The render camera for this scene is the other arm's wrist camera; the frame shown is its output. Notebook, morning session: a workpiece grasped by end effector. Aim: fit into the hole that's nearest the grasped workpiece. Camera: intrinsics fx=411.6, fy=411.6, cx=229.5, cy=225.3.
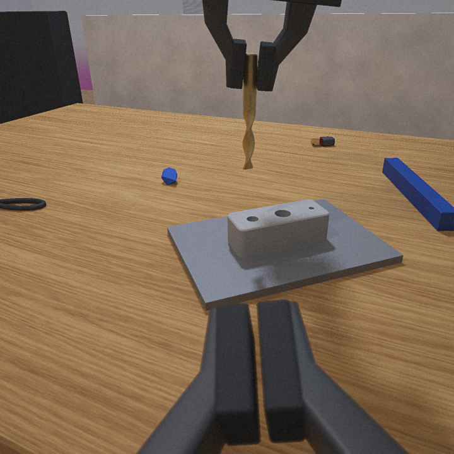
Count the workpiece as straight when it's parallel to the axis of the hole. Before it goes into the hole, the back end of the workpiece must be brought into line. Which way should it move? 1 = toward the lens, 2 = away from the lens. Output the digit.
1
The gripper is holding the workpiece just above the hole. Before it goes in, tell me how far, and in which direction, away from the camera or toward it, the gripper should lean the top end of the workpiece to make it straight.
2 degrees, toward the camera
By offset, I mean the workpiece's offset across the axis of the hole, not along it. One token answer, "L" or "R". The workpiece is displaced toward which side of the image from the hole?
L
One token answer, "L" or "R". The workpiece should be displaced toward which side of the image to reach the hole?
R
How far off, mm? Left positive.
4.1 mm
